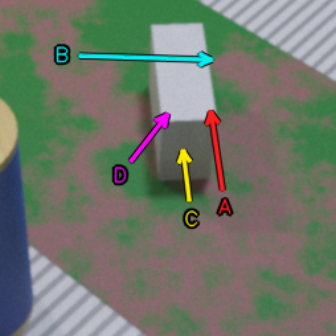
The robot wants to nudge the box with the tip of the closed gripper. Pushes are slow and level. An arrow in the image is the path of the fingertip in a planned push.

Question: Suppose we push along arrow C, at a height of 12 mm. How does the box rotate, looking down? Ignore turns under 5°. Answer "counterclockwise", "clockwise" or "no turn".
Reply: no turn
